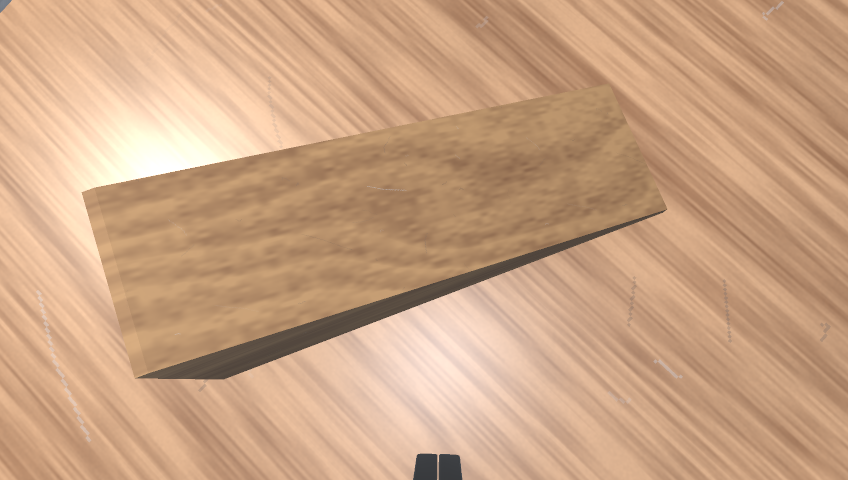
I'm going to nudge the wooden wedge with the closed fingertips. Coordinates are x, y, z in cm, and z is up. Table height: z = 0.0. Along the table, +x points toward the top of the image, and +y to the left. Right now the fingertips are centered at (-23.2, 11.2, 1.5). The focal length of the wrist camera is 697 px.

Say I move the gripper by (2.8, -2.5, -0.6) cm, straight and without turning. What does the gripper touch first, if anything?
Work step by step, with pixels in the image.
Path of the gripper's tip: (438, 469) to (572, 310)
Height above the table: 1.5 cm to 0.9 cm
Nothing is in the way.
Answer: Nothing
